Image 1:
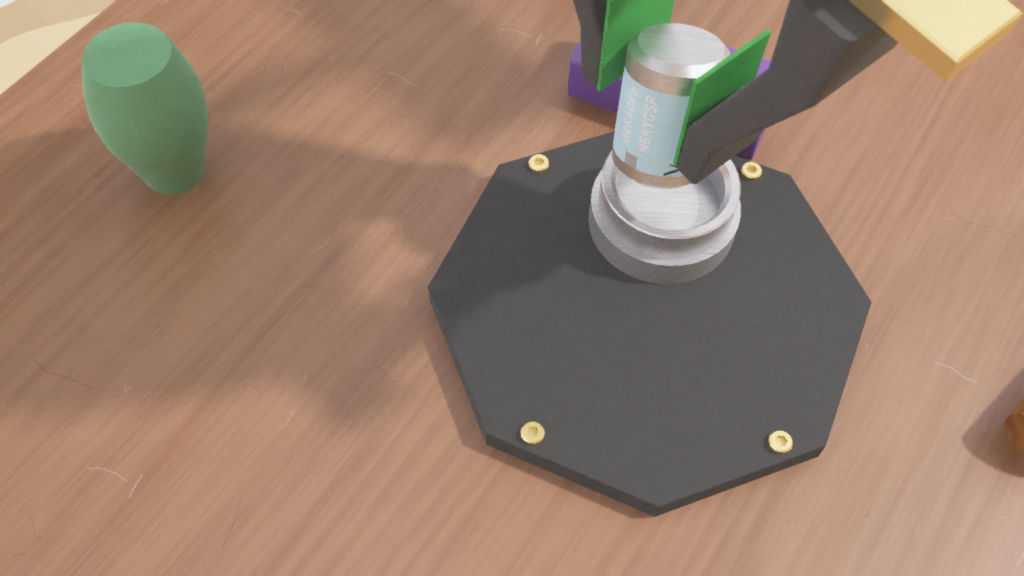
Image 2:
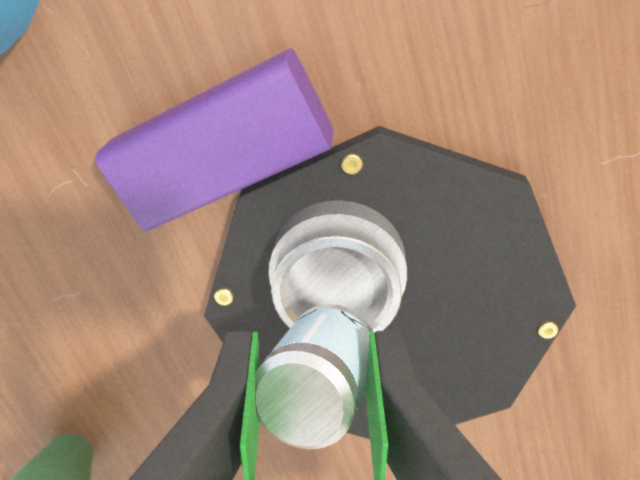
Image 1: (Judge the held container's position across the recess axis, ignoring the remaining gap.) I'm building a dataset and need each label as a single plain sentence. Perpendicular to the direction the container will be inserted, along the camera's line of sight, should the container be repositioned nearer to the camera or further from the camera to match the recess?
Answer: It should be repositioned further from the camera.
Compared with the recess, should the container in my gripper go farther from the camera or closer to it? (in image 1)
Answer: It should go farther from the camera.
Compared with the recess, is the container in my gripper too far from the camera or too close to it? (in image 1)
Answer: It's too close to the camera.
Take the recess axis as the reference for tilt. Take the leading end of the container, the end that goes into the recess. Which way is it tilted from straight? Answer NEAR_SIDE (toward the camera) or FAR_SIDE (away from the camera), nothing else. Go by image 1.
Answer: NEAR_SIDE
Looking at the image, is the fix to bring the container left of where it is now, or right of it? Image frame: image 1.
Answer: The fix is to bring it right.
